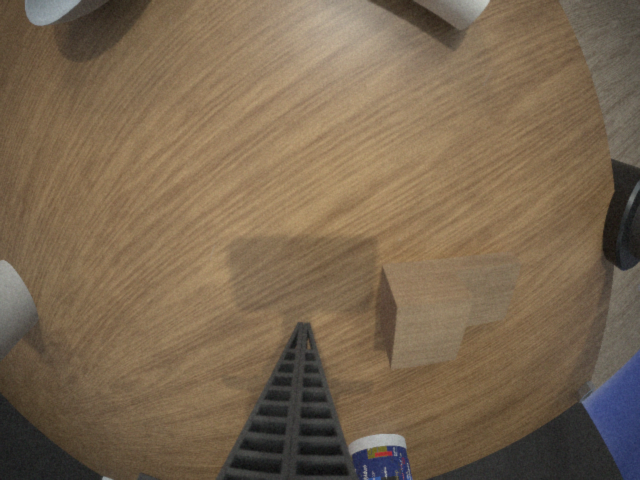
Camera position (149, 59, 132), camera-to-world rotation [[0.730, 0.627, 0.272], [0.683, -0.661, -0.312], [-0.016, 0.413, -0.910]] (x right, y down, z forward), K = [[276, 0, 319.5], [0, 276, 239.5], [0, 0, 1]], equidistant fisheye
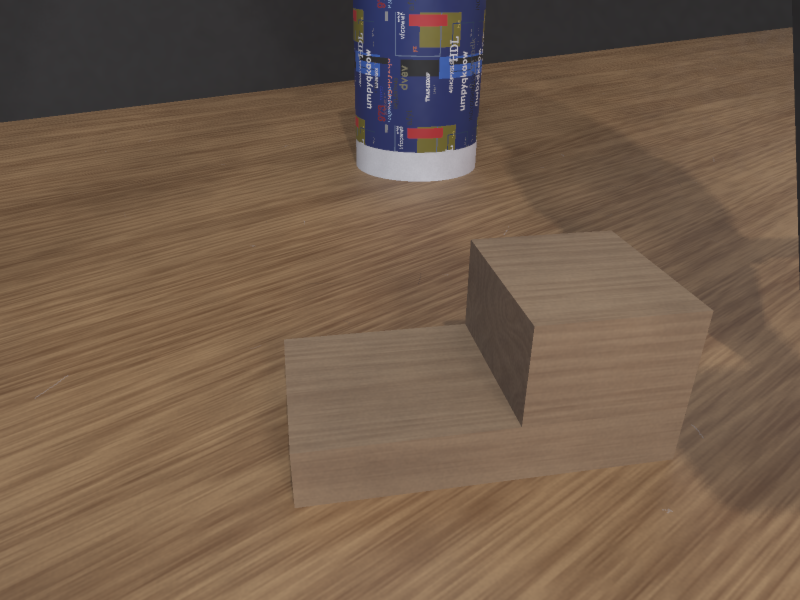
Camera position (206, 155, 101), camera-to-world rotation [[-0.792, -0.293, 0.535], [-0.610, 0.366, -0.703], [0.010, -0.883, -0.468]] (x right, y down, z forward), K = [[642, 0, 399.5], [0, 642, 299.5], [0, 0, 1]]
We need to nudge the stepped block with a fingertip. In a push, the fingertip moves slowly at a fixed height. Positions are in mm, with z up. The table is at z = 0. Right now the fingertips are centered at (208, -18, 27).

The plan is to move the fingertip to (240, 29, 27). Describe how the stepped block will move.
It slides, and turns clockwise by about 10° (seen from above).

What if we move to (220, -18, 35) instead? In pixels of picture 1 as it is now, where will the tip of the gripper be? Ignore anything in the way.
(321, 349)
